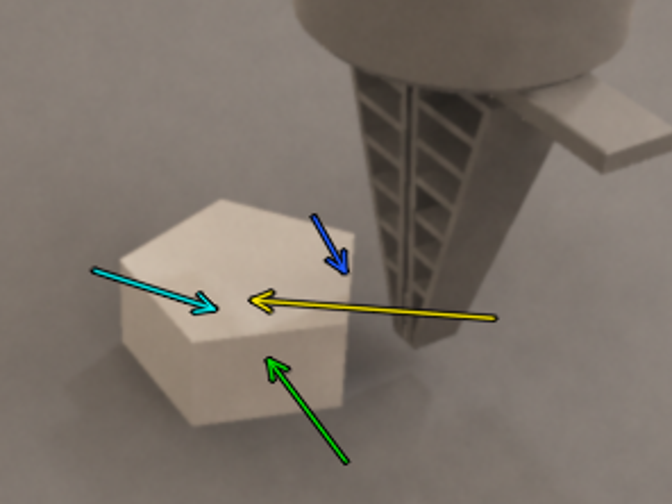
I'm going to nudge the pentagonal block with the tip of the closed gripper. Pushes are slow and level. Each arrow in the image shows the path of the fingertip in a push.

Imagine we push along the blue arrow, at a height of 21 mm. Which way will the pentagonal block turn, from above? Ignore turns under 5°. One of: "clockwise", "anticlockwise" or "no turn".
clockwise
